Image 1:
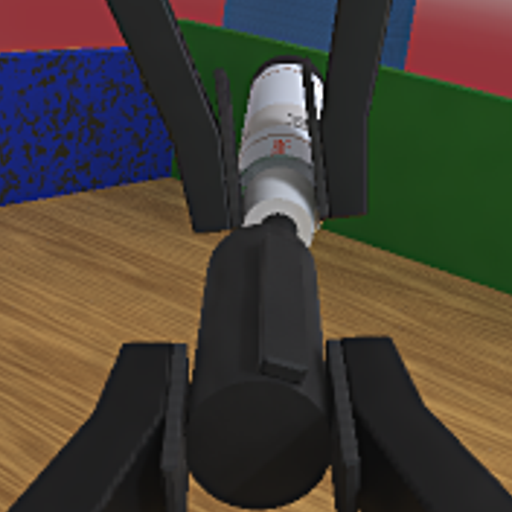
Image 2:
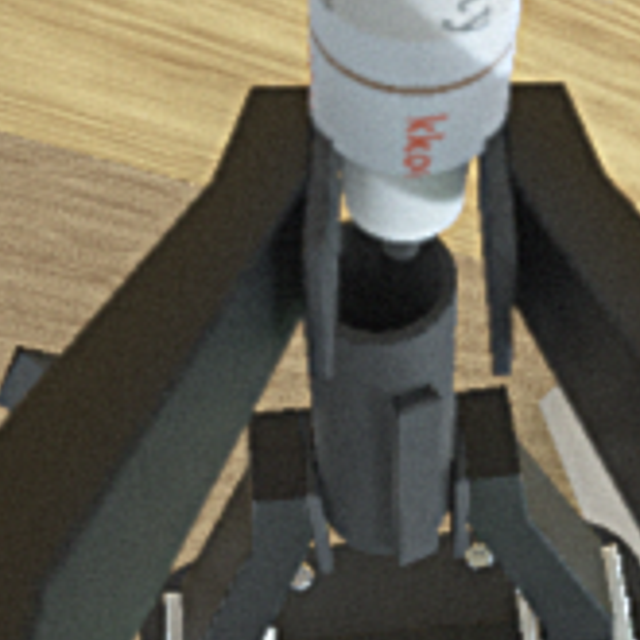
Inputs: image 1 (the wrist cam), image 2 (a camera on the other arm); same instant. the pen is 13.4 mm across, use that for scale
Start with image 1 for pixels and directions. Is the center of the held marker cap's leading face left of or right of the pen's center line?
left

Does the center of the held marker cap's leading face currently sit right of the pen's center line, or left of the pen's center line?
left

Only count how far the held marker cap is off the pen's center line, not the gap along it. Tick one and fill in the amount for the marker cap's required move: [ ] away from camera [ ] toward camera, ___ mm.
Toward camera, 0.8 mm

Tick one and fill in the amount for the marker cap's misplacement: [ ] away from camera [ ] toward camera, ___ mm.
Away from camera, 0.8 mm

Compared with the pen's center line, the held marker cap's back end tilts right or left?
right

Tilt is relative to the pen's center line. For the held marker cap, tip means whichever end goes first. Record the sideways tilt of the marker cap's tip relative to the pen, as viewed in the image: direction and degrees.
Left, 2°

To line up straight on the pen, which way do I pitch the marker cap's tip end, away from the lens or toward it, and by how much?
Toward the lens, 3°
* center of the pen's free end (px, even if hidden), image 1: (276, 253)
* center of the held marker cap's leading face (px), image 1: (261, 275)
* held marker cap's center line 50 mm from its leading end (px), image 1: (258, 432)
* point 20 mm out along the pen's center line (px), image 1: (272, 306)
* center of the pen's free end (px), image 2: (400, 241)
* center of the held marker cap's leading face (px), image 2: (377, 276)
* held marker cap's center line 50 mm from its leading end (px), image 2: (385, 485)
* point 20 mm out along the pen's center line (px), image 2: (394, 337)
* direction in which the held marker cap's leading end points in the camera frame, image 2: [-0.01, -0.67, -0.75]
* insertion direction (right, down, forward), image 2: [0.03, -0.63, -0.77]
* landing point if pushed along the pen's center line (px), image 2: (379, 238)
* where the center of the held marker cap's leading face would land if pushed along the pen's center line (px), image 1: (263, 256)
